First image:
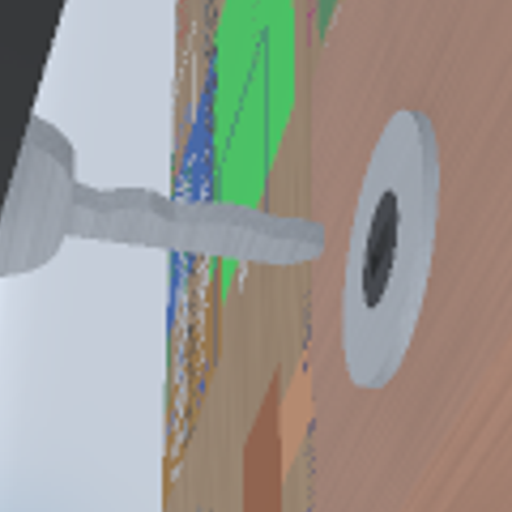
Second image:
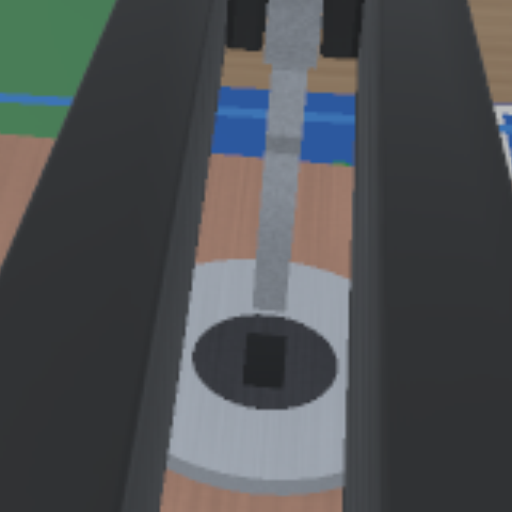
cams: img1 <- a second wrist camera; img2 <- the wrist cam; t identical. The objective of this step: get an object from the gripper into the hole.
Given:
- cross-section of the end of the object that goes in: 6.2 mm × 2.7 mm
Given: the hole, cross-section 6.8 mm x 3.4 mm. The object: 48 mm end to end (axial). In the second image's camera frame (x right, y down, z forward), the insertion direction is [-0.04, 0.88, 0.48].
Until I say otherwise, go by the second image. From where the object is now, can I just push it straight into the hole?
Yes. It's lined up and straight, so guide it straight in.
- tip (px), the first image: x=322, y=241
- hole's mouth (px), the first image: x=380, y=249
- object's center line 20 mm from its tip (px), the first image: x=127, y=214
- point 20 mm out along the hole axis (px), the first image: x=187, y=222
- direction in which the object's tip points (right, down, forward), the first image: [0.99, 0.12, 0.10]
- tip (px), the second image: x=269, y=303
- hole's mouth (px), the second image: x=265, y=360
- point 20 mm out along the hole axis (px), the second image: x=282, y=161
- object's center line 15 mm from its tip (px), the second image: x=282, y=150
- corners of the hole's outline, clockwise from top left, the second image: x=247, y=332, x=287, y=336, x=283, y=389, x=241, y=385
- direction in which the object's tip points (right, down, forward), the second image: [-0.04, 0.88, 0.48]
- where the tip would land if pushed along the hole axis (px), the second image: x=264, y=361
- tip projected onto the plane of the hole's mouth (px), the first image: x=380, y=249
